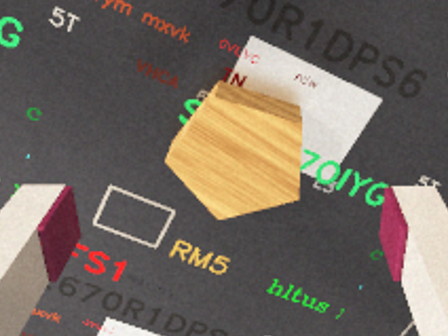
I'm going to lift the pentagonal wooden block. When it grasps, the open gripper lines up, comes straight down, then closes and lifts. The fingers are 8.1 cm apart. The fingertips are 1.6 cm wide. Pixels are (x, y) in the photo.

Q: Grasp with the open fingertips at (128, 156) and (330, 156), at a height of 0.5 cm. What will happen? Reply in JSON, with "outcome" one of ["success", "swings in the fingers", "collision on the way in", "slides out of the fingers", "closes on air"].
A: {"outcome": "success"}
